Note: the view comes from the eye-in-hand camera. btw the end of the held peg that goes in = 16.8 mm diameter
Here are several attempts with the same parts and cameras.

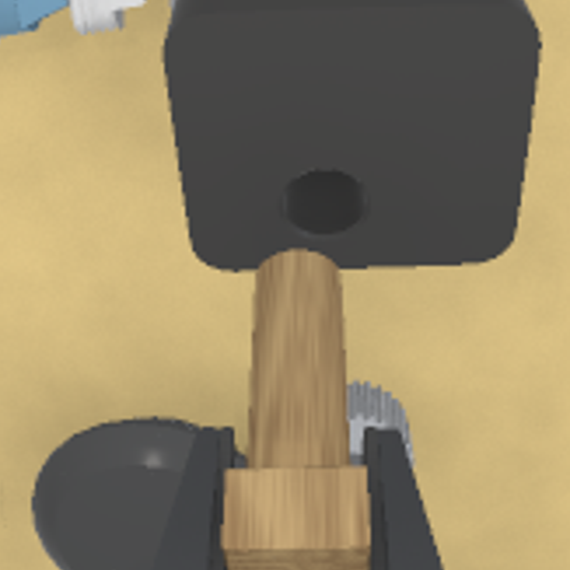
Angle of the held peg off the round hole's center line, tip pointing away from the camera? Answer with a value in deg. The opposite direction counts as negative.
-1
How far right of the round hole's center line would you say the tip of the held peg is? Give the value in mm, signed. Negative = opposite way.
-5.6
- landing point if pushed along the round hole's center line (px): (298,203)

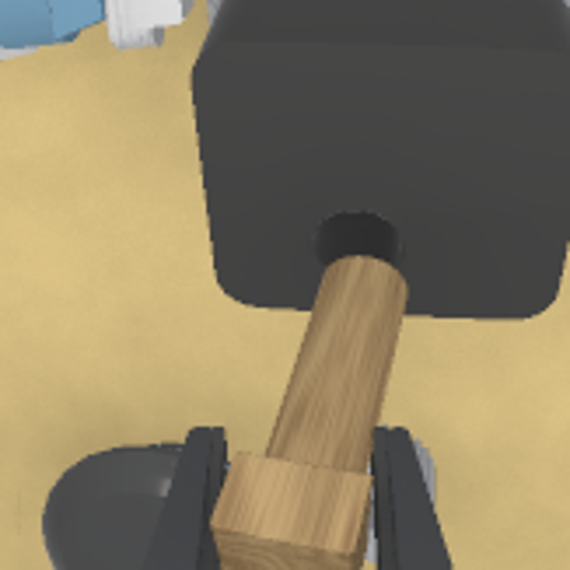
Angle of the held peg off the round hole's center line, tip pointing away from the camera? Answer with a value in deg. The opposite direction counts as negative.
0
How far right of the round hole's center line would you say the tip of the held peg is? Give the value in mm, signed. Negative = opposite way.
2.4
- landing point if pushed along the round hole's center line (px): (368,251)

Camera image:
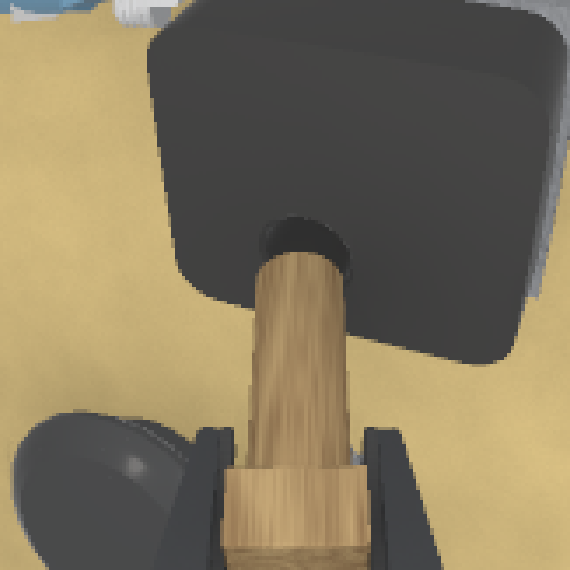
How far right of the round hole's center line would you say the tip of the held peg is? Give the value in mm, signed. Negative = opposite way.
1.6
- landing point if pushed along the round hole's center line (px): (307,269)

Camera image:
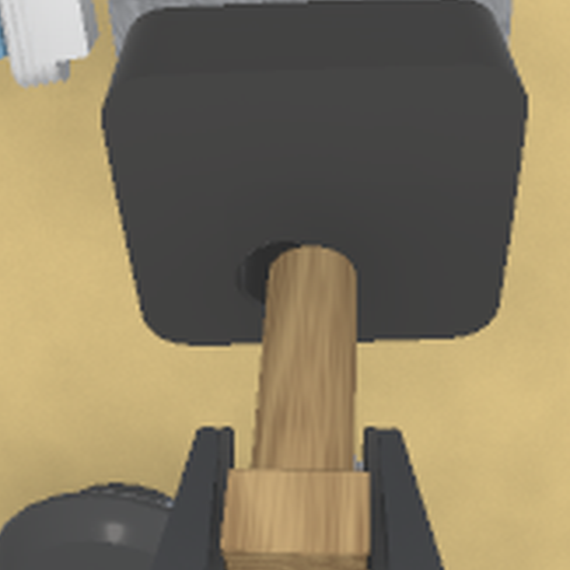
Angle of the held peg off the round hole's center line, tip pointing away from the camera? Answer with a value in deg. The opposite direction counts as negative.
-3
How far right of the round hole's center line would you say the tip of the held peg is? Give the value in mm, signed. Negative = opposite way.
4.9
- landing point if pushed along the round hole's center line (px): (312,274)

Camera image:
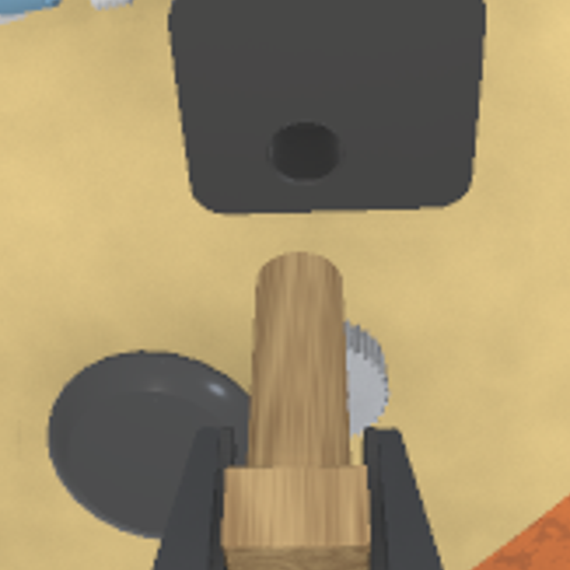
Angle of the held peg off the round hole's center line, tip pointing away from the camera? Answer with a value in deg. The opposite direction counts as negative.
0
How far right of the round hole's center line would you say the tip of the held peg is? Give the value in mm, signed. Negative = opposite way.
-1.5
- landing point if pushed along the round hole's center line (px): (299,121)

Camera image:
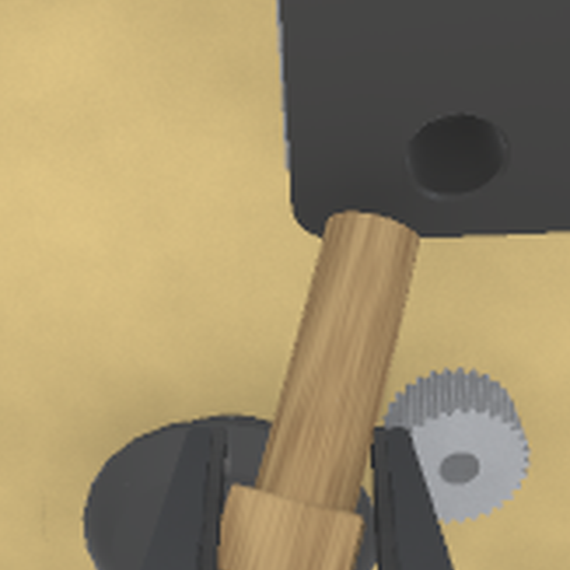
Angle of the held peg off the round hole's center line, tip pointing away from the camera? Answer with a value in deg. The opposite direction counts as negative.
-25
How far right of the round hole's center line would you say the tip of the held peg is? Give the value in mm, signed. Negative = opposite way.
-16.8
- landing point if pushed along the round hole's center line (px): (370,200)

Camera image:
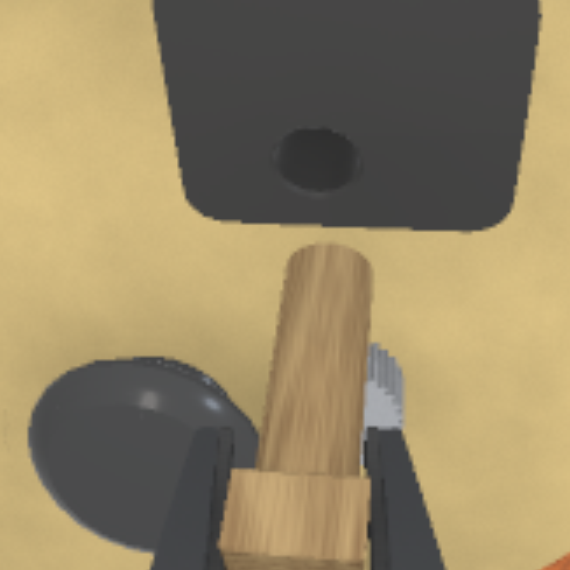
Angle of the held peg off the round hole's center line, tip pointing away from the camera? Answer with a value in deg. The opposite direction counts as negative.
0
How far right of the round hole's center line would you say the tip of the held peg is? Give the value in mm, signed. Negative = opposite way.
5.1
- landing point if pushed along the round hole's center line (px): (339,176)
